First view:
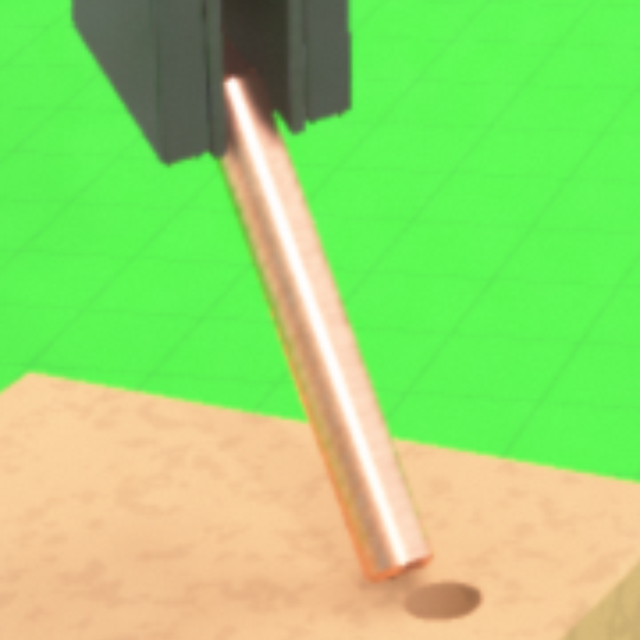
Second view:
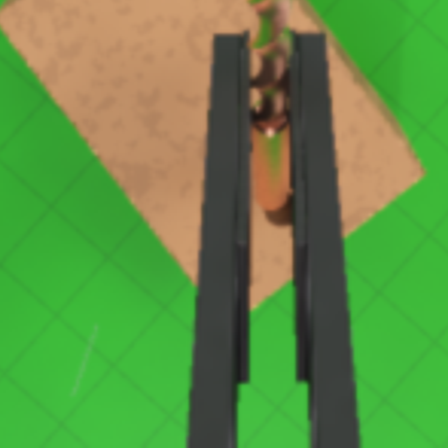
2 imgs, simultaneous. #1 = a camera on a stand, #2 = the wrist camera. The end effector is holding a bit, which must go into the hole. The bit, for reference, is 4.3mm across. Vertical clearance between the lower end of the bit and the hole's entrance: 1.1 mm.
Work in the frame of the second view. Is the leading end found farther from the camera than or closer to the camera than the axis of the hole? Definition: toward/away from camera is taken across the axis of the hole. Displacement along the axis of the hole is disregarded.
closer
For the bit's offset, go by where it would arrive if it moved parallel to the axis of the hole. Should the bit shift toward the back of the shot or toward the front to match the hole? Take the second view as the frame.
Toward the back
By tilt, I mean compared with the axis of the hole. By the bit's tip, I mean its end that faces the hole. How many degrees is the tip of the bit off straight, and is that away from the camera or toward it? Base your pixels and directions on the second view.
34°, away from the camera
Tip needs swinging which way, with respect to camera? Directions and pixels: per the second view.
Toward the camera.
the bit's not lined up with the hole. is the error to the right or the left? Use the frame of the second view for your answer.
to the left
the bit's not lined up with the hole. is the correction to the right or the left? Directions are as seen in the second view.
to the right
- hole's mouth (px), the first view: [442, 601]
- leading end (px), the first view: [402, 574]
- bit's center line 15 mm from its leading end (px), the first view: [315, 331]
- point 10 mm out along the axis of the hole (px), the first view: [428, 445]
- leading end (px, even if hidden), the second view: [270, 194]
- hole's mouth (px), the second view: [281, 209]
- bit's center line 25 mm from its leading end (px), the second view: [270, 131]
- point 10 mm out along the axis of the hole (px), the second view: [287, 238]
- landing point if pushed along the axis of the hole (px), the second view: [270, 191]
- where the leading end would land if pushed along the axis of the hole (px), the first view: [403, 590]
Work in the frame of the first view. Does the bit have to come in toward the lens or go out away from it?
in
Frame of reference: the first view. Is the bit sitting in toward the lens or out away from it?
out
